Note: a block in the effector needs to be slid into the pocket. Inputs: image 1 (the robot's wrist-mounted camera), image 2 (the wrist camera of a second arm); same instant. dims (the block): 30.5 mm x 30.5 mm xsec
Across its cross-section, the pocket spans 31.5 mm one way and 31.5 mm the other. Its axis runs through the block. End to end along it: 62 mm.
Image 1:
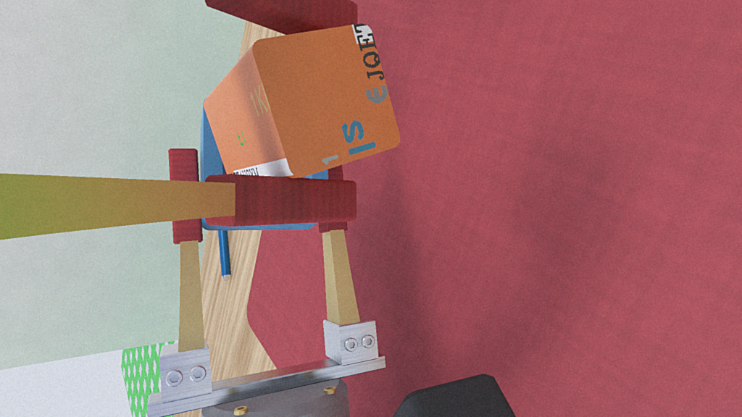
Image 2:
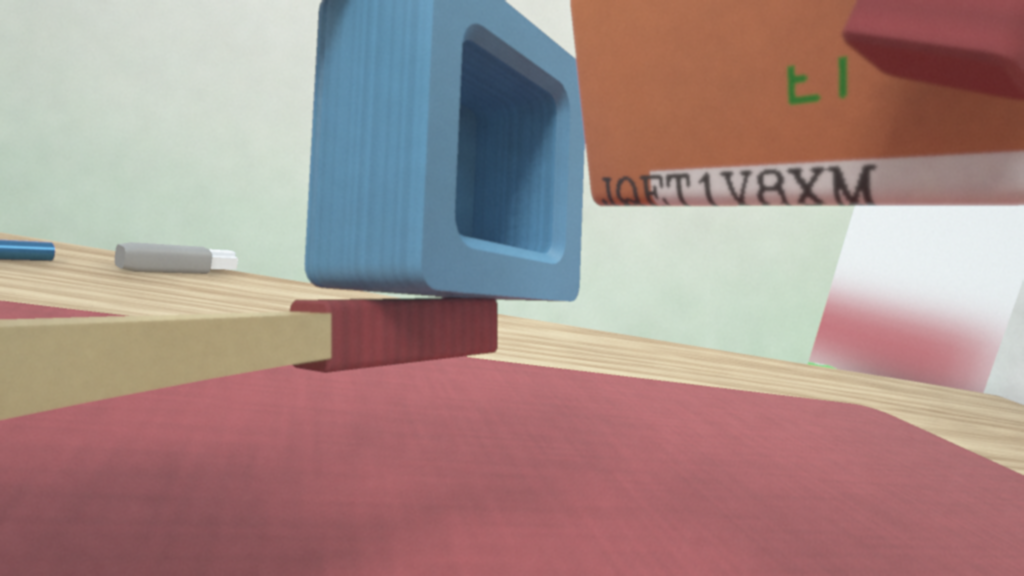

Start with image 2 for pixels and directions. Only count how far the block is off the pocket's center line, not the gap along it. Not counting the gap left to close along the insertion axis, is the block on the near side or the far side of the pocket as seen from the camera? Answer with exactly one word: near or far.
far
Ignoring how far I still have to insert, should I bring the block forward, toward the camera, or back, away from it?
I should bring it forward.
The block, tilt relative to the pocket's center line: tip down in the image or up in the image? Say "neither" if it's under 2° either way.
neither
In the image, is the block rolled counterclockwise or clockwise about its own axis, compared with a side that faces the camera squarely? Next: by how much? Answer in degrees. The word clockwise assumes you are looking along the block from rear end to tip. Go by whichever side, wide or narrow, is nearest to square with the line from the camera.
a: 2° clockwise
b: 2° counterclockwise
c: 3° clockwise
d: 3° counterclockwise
a
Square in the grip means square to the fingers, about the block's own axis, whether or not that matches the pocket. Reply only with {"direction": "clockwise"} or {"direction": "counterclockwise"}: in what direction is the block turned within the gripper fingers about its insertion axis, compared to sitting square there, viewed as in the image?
{"direction": "counterclockwise"}
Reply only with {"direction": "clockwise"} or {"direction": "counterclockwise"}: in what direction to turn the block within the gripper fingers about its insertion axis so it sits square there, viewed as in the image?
{"direction": "clockwise"}
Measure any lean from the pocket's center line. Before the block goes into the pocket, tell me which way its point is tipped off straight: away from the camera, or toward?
Away
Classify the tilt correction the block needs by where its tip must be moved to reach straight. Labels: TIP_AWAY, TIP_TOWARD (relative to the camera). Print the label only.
TIP_TOWARD
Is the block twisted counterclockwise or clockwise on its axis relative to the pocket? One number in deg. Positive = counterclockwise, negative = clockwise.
20
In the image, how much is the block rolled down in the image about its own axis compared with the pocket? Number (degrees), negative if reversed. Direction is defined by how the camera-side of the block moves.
20
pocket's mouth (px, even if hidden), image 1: [268, 157]
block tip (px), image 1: [259, 132]
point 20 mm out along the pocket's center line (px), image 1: [278, 138]
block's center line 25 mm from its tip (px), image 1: [281, 122]
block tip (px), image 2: [646, 94]
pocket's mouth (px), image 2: [520, 155]
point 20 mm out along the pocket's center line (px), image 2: [628, 141]
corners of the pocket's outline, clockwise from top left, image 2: [470, 30], [566, 96], [560, 255], [461, 233]
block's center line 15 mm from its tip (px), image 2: [735, 78]
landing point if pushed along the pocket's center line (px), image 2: [523, 115]
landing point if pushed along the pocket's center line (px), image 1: [249, 155]
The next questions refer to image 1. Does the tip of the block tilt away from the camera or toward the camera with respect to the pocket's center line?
away
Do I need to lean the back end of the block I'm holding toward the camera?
No.
